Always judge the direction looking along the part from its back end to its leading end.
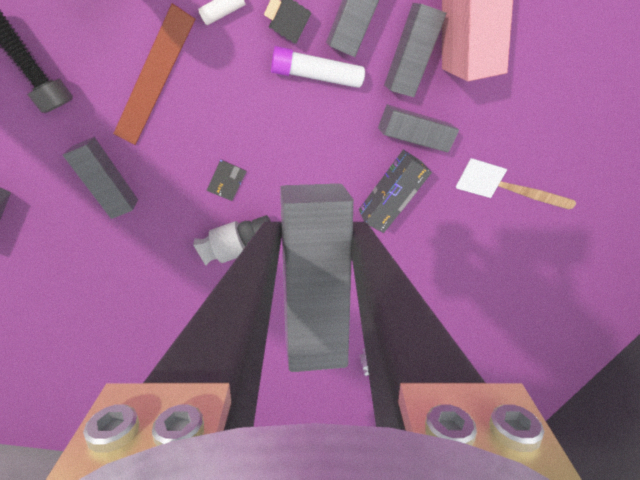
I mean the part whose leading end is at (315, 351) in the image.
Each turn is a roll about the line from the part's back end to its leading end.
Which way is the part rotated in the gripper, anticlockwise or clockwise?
Anticlockwise

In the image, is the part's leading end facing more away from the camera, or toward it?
Away

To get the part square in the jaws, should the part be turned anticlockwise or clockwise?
Clockwise
